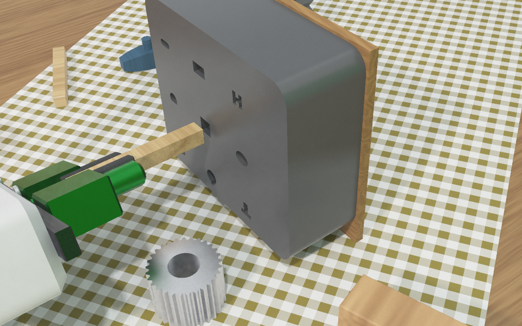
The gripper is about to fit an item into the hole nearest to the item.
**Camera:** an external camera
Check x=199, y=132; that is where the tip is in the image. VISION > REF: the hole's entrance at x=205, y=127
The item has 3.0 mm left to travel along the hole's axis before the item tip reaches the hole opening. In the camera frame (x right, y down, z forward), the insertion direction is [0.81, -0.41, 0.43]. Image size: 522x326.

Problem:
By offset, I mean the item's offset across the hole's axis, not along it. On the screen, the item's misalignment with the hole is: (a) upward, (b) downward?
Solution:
(b) downward
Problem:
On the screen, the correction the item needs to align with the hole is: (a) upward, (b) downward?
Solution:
(a) upward
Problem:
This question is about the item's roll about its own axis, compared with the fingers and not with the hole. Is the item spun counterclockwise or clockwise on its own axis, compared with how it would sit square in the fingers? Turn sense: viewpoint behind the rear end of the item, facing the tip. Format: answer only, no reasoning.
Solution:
clockwise
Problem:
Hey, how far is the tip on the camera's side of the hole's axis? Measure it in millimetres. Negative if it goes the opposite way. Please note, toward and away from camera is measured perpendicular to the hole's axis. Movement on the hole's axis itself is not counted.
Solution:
-1.7
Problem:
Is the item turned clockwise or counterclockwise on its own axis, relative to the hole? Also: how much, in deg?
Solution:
Can't tell exactly from this view: somewhere between 9 deg clockwise and 20 deg counterclockwise. A closer look or another angle would help.
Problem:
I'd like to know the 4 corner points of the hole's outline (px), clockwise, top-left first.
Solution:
x=200, y=116, x=209, y=124, x=211, y=138, x=201, y=129
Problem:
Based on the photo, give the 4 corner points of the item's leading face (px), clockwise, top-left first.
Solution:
x=194, y=121, x=203, y=129, x=204, y=142, x=195, y=135
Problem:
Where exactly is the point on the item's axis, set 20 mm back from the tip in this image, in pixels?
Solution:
x=161, y=149
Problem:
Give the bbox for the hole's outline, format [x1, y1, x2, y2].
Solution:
[200, 116, 211, 138]
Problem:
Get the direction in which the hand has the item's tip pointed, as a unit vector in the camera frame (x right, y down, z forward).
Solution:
[0.80, -0.40, 0.46]
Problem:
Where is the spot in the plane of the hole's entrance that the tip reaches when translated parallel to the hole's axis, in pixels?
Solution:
x=205, y=129
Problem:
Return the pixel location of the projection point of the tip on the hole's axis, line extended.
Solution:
x=199, y=129
